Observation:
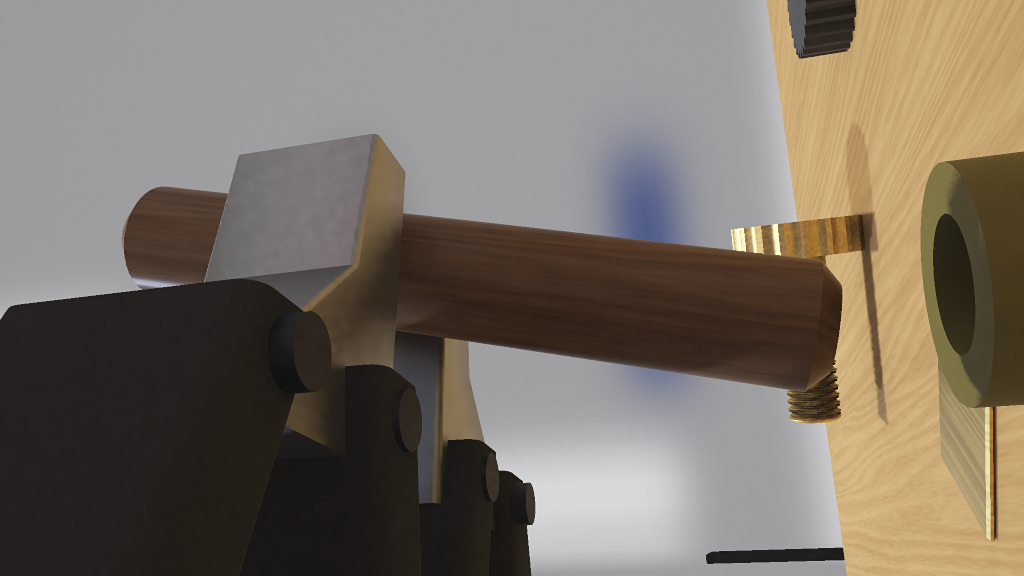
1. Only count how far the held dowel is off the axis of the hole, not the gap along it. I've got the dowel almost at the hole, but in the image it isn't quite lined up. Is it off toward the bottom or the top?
bottom
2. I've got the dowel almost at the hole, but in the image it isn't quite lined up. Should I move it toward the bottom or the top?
top
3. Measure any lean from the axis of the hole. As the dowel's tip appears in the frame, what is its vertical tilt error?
Tip tilted down
